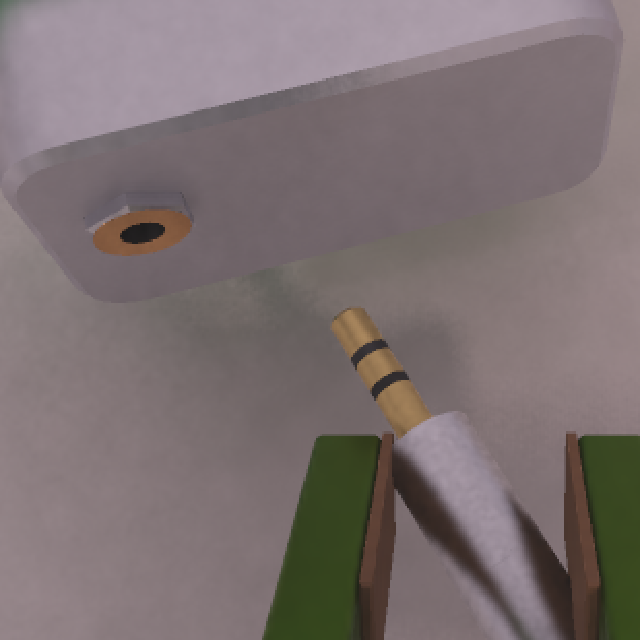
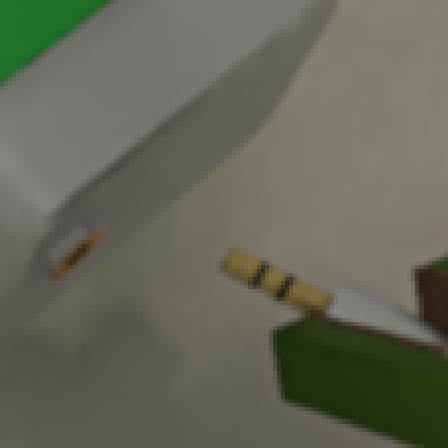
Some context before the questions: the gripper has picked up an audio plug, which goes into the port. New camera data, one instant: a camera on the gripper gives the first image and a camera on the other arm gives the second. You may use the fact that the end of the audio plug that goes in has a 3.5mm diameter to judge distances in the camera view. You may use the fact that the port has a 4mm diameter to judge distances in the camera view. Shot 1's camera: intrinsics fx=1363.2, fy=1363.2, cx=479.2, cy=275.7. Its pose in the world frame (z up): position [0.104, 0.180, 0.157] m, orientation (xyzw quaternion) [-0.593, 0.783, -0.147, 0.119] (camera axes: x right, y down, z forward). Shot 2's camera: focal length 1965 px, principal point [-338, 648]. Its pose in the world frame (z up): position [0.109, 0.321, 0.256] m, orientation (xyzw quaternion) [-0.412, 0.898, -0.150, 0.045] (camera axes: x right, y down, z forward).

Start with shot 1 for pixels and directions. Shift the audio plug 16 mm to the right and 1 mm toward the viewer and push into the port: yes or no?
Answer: No. That move goes the wrong way. Tilt the audio plug's rear end 15 degrees to the left and 7 degrees away from the viewer, pivoting on its tip. Shift the audio plug 16 mm to the left and 1 mm toward the viewer. Then push it straight in.
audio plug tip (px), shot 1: [345, 315]
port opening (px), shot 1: [142, 232]
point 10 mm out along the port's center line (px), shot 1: [163, 334]
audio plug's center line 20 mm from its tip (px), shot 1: [460, 498]
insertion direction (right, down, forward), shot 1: [-0.27, -0.89, 0.36]
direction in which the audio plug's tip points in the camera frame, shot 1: [-0.52, -0.75, 0.40]
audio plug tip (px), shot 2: [225, 258]
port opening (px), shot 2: [77, 254]
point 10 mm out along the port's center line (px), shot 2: [135, 311]
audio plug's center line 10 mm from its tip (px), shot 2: [298, 295]
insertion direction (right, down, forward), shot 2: [-0.66, -0.73, 0.20]
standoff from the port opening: 12 mm
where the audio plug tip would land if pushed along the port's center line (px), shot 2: [159, 194]
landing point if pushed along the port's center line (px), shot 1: [316, 202]
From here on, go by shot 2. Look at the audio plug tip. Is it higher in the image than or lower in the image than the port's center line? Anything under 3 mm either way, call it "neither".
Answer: higher
